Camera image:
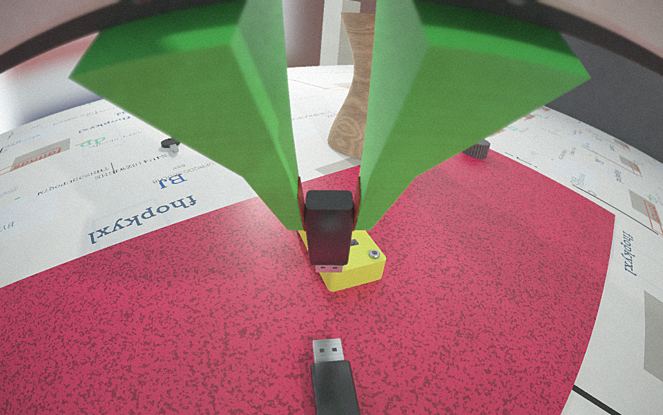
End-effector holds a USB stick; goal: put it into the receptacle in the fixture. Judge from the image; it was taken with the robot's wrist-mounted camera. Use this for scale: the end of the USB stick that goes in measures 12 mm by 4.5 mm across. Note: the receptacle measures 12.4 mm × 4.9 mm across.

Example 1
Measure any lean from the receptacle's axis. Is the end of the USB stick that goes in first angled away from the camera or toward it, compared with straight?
away
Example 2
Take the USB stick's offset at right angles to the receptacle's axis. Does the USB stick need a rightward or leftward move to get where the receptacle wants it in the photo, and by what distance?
Rightward, 7.3 mm
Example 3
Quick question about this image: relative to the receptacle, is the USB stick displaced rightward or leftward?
It's displaced leftward.
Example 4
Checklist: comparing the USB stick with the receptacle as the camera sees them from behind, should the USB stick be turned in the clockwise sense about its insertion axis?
No
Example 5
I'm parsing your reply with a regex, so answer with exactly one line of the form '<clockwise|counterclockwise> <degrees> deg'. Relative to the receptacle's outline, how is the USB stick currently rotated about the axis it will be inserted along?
clockwise 22 deg
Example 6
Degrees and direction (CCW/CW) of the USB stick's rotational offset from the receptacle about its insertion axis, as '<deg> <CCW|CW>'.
22 CW
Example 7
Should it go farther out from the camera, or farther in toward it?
Farther out from the camera, 29.2 mm.
